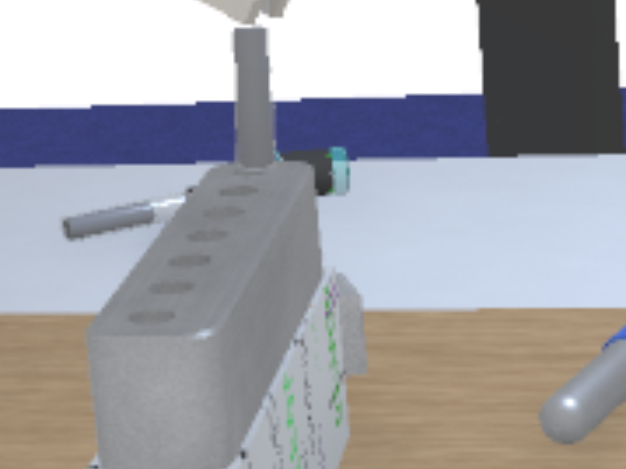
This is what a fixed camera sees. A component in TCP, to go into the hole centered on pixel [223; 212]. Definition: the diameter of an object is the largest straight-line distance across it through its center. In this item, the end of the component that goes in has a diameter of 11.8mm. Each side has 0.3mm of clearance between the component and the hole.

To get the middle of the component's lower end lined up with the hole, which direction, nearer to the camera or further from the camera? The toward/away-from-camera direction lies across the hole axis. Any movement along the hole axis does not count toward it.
nearer

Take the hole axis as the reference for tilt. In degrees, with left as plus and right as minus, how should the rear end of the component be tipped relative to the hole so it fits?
+3°

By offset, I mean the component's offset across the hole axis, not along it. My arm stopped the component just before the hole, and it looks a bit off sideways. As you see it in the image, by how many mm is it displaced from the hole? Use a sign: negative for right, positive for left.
-11 mm

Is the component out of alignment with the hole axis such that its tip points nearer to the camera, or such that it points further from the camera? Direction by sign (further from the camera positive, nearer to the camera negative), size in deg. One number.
-5

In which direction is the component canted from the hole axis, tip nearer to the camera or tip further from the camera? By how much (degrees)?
5° nearer

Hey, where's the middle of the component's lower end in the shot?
(256, 168)

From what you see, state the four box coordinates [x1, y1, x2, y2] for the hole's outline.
[202, 207, 243, 218]

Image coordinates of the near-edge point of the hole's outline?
(223, 218)

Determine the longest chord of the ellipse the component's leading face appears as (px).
35

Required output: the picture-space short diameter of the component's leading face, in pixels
5

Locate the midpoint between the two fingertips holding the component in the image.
(269, 7)

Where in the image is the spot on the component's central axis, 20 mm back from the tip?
(253, 102)

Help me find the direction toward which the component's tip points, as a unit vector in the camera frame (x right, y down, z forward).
[0.06, 0.99, 0.08]

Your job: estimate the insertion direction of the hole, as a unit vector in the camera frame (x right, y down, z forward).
[0.12, 0.98, 0.16]

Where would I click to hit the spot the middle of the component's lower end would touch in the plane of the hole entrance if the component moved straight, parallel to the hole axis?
(259, 199)
